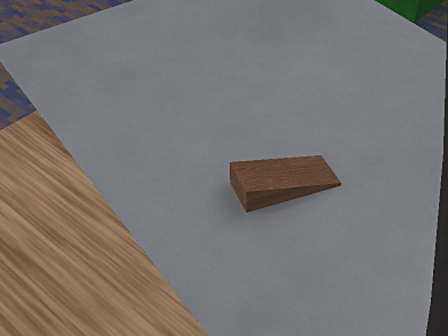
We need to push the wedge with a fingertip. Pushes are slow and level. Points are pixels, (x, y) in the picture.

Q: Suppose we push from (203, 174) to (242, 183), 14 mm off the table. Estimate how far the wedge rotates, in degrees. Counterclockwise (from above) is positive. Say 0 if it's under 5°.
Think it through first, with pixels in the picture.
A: In the picture, it goes mostly right.
The center of mass is at (273, 180). Projected to the push's height, it's at (274, 174).
The push's line passes below the center of mass.
Pushing right, below the center of mass, turns it counterclockwise.
Answer: 13
